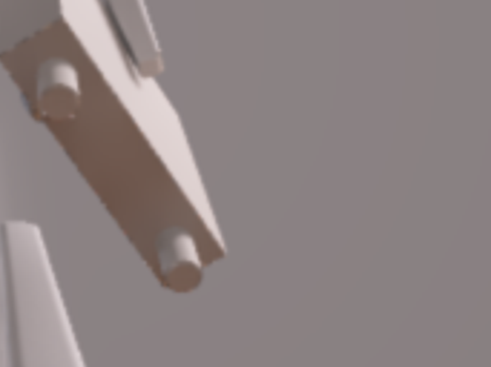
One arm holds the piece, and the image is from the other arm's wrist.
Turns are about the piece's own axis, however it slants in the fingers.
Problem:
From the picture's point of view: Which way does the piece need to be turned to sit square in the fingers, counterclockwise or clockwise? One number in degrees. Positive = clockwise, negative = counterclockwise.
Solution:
17.9
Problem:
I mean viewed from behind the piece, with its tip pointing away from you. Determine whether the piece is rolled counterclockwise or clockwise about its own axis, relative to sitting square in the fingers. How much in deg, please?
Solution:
17.9 deg clockwise
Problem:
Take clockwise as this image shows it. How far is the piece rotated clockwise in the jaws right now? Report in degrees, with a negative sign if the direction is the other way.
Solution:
-17.9
